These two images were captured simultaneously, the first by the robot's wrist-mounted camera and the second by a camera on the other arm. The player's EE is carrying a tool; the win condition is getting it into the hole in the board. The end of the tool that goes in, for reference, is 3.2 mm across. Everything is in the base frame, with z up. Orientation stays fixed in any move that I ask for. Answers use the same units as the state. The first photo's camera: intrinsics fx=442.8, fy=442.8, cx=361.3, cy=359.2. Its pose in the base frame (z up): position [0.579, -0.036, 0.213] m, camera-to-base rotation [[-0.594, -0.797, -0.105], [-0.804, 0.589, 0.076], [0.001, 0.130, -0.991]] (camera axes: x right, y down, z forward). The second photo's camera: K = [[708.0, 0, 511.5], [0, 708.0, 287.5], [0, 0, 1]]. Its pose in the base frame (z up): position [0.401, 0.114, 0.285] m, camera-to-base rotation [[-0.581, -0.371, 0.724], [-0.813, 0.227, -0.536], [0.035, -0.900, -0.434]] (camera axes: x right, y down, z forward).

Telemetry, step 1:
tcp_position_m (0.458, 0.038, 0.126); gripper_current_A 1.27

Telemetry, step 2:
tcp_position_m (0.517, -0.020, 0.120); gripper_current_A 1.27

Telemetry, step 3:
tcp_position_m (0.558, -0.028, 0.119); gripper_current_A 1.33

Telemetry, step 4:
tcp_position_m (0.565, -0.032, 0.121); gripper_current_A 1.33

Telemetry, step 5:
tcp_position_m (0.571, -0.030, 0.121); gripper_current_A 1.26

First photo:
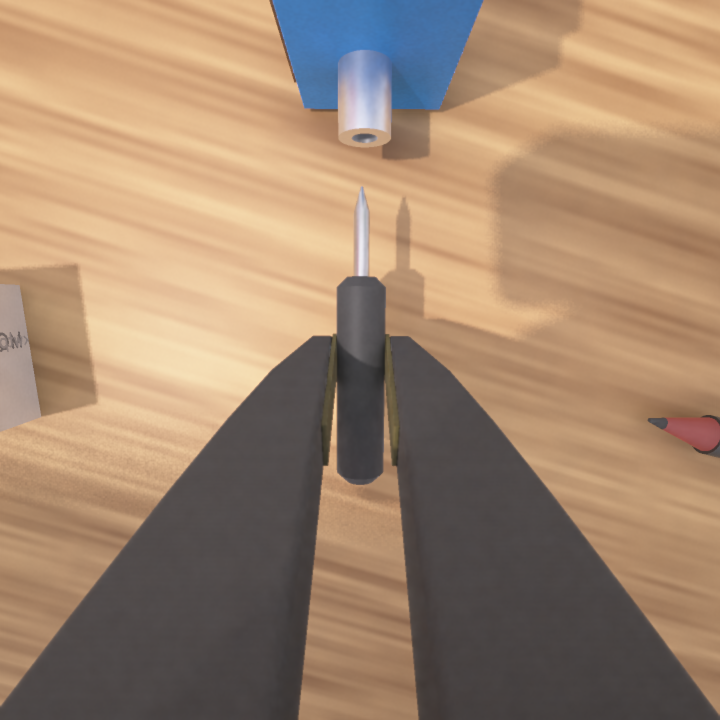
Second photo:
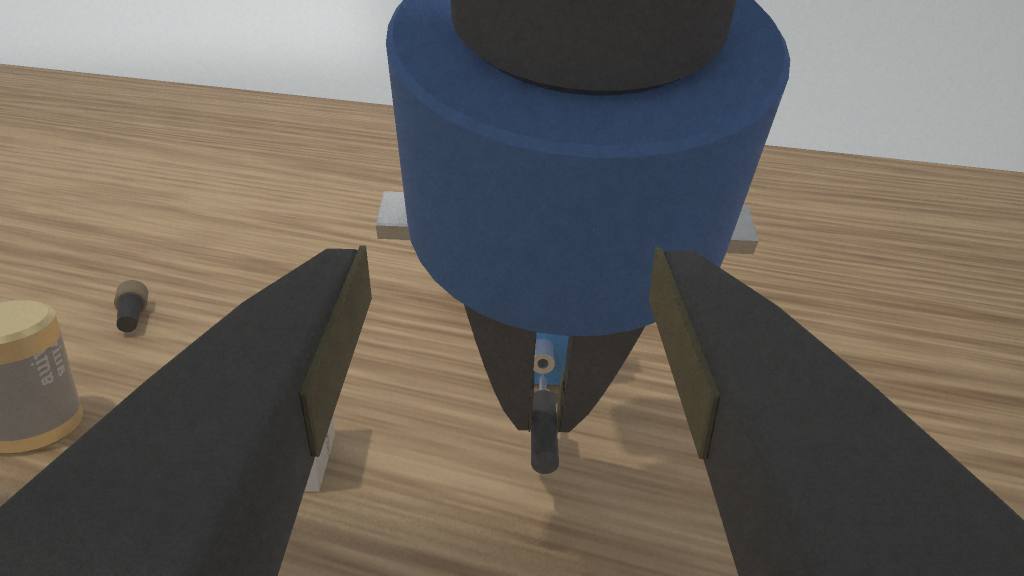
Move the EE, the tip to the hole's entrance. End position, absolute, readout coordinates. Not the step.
(0.578, -0.036, 0.120)

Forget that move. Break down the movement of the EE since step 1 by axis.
(0.113, -0.068, -0.005)

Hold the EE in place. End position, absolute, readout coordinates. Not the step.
(0.571, -0.030, 0.121)
